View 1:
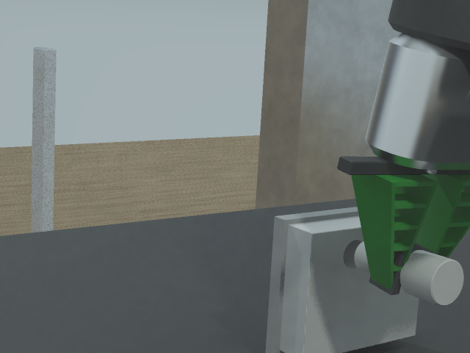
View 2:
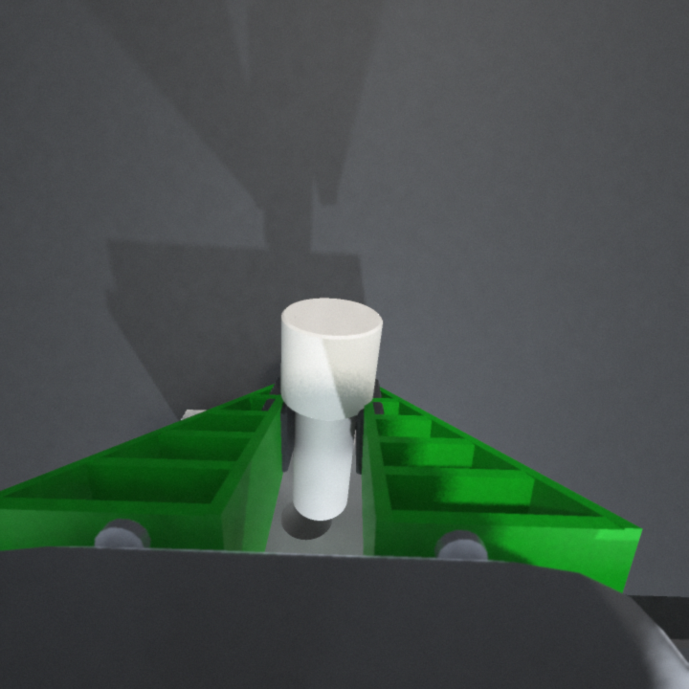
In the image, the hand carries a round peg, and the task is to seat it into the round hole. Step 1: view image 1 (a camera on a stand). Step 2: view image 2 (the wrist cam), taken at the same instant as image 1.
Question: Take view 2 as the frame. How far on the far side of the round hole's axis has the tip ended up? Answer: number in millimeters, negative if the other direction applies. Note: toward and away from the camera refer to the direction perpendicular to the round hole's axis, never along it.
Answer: -3.1
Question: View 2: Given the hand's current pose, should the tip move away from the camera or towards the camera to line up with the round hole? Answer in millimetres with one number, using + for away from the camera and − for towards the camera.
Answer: 3.1
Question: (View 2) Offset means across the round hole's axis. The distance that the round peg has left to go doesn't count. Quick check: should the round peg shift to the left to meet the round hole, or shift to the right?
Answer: It should shift to the left.
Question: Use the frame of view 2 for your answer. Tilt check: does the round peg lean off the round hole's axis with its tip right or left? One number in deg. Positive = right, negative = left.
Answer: 0
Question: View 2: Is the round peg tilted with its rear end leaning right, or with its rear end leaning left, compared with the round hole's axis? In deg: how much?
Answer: 0°
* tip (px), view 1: (365,255)
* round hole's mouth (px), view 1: (354,254)
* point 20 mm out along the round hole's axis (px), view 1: (382,265)
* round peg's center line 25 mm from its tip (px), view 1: (401,267)
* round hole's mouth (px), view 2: (306,517)
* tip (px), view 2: (320,496)
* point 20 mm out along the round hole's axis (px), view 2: (308,464)
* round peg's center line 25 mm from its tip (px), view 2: (325,424)
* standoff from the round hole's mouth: 11.5 mm
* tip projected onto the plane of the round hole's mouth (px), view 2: (318,526)
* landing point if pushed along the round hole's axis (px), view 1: (350,249)
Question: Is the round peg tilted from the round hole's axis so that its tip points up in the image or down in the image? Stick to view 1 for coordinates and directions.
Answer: down
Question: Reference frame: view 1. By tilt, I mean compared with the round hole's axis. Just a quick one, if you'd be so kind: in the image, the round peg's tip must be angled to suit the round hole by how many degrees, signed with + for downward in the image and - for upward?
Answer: -2°
